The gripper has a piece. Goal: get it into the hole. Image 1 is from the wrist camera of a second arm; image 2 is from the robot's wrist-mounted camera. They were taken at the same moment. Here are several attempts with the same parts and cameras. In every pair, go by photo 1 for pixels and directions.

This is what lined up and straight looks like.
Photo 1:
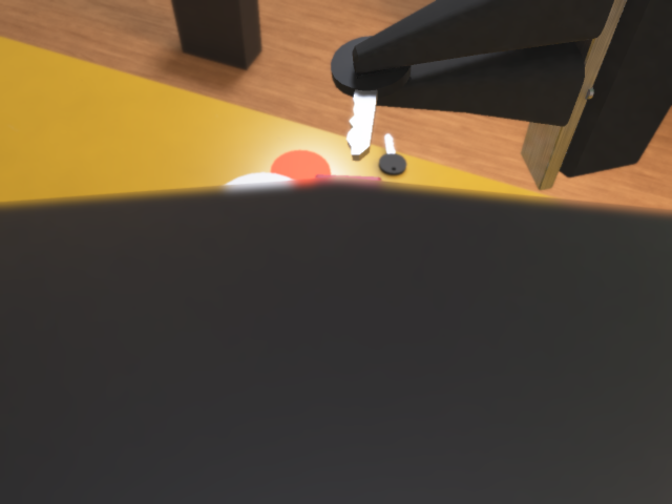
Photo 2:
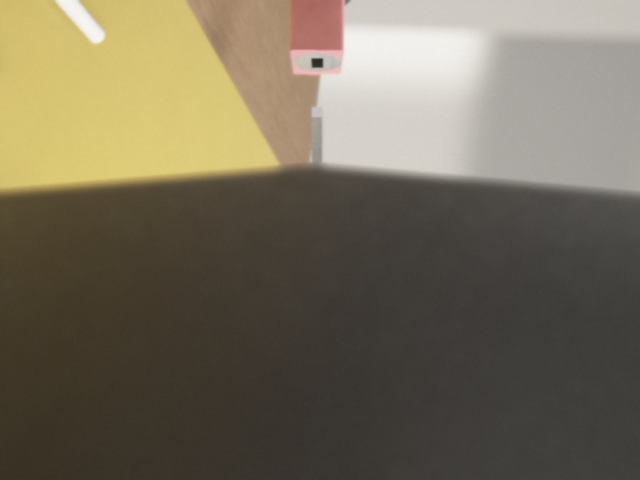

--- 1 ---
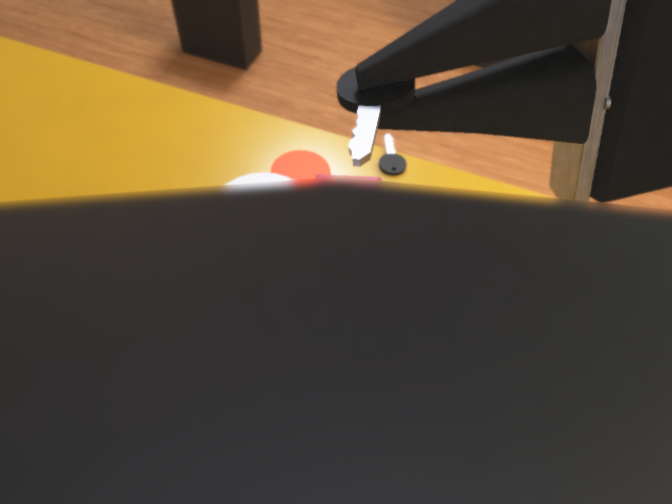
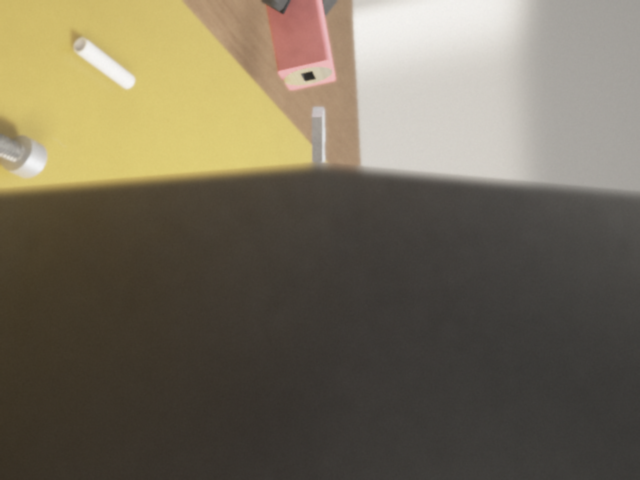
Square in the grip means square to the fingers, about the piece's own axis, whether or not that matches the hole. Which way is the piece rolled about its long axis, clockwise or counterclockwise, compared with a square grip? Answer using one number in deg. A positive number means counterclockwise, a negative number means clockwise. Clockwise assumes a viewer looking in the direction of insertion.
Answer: 6
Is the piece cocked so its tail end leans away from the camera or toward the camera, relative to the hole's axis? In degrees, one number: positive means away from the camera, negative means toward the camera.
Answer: 10
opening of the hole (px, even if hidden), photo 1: [350, 191]

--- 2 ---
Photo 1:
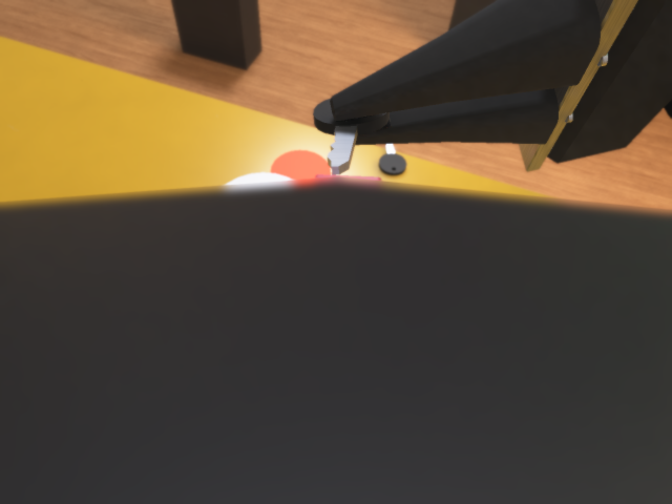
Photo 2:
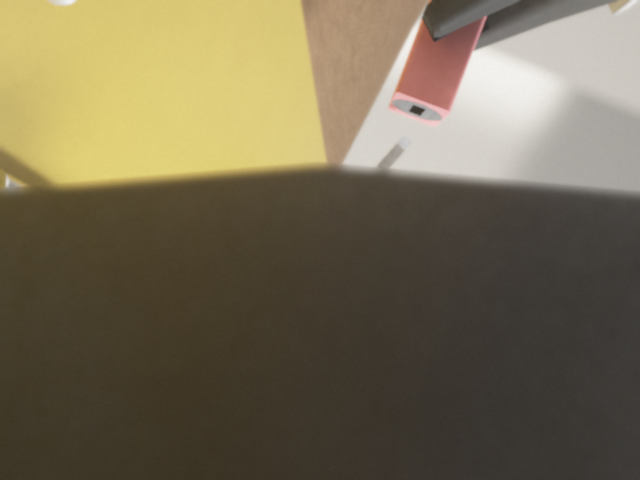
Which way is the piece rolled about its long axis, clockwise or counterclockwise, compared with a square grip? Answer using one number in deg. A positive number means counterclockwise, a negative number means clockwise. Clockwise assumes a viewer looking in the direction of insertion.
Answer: 2
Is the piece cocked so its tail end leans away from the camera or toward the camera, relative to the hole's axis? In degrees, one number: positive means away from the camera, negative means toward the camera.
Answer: 21
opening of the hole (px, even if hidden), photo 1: [350, 191]

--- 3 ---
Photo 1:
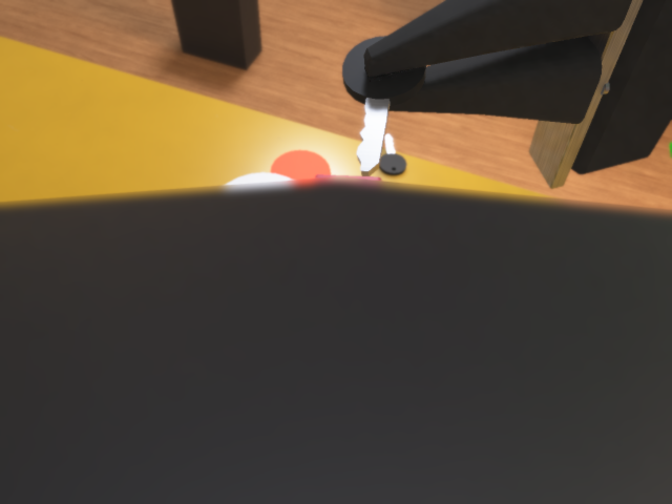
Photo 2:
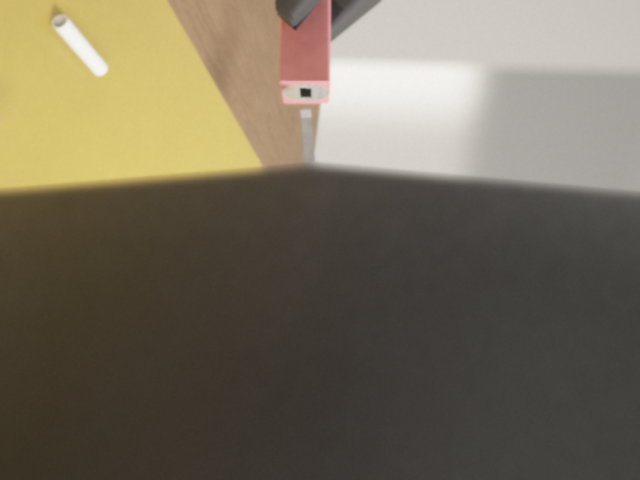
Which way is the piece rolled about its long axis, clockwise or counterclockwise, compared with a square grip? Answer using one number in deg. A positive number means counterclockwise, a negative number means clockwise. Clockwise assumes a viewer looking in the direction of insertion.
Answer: 0
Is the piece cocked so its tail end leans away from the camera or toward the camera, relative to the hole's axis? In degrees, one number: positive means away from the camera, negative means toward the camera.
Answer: -5
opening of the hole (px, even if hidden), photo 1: [350, 191]

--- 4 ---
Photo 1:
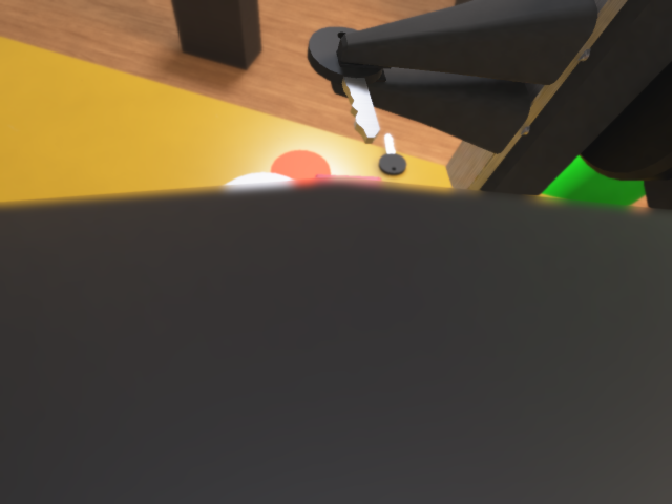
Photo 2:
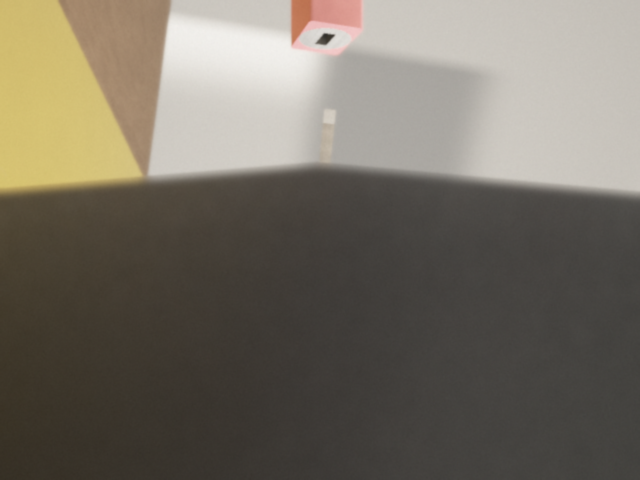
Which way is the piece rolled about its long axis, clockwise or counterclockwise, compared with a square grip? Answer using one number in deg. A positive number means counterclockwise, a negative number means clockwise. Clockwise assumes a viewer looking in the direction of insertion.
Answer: 1
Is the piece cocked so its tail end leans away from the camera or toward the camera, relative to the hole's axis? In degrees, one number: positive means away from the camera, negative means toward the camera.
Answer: 3
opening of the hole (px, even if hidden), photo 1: [350, 191]
